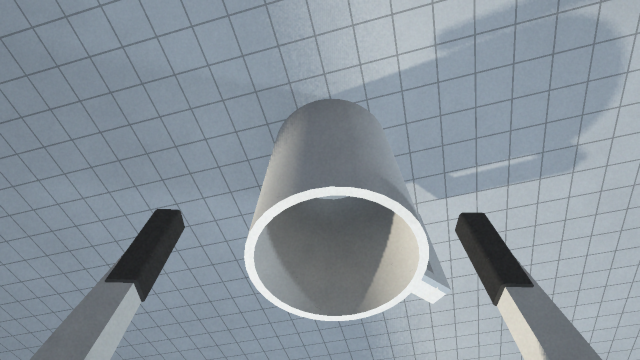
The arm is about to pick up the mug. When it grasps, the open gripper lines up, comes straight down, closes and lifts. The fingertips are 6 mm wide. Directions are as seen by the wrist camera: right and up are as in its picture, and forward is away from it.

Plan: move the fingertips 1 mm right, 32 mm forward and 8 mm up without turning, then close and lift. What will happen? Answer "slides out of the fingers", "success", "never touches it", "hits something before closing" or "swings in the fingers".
success

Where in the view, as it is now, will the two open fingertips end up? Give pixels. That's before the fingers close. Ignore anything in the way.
[215, 192] and [427, 194]

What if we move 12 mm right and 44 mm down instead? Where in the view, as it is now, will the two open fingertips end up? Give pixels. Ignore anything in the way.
[218, 348] and [491, 351]

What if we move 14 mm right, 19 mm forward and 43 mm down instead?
[238, 321] and [471, 324]
